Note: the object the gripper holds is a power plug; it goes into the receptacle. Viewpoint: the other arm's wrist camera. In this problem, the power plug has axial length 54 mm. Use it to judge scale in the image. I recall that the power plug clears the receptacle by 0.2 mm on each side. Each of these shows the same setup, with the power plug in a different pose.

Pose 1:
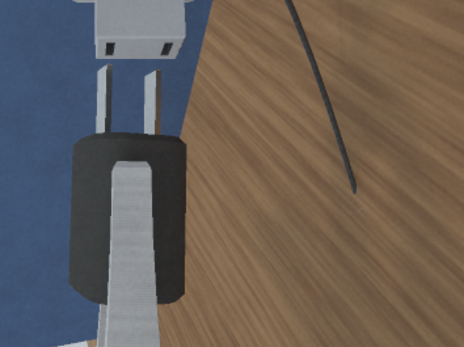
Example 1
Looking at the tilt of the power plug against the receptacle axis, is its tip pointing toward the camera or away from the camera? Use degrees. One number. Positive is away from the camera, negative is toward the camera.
-7
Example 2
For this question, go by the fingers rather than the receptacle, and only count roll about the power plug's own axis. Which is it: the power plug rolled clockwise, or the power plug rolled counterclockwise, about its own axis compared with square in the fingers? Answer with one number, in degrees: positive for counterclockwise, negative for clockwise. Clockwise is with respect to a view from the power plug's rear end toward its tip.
-17
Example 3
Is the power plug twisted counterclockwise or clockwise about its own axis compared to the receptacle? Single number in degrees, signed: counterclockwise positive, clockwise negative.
-17

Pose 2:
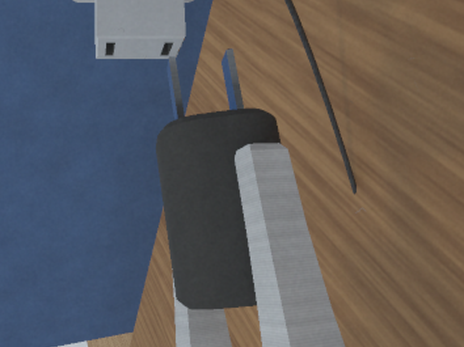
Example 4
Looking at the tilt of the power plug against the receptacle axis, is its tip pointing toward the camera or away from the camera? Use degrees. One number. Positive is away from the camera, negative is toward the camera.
2
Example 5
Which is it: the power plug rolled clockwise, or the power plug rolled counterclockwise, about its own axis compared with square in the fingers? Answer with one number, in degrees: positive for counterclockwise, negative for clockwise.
19
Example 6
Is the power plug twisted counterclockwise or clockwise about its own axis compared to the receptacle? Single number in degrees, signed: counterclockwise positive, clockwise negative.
6

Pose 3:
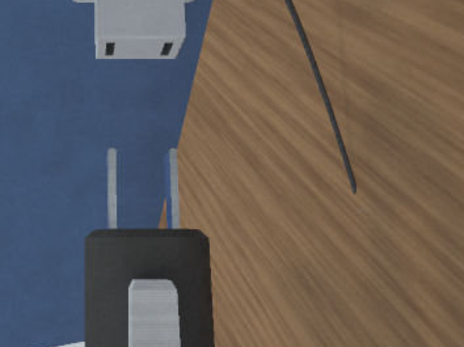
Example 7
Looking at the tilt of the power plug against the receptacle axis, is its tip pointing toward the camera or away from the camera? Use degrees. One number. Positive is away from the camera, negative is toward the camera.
0
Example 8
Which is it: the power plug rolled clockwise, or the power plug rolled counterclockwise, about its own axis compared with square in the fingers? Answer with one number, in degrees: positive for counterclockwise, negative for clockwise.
0
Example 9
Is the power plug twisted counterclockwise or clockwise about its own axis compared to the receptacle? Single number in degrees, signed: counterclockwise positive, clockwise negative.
0

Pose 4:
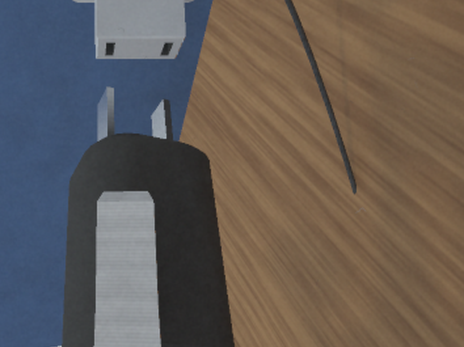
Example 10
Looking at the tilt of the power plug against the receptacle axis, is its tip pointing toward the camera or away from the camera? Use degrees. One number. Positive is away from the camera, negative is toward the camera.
20
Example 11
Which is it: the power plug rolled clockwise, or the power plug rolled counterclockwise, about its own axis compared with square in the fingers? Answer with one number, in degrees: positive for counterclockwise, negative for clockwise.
-25
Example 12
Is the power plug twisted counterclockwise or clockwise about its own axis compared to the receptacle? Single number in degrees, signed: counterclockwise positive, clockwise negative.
-16

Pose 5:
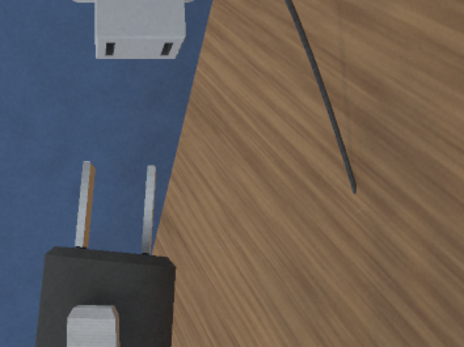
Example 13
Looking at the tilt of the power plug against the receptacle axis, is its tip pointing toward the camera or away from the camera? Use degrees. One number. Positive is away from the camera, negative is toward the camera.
-1
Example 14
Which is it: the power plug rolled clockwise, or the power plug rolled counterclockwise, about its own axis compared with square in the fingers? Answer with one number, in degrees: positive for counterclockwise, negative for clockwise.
0
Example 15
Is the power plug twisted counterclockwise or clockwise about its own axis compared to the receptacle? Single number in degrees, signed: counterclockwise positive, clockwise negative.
10
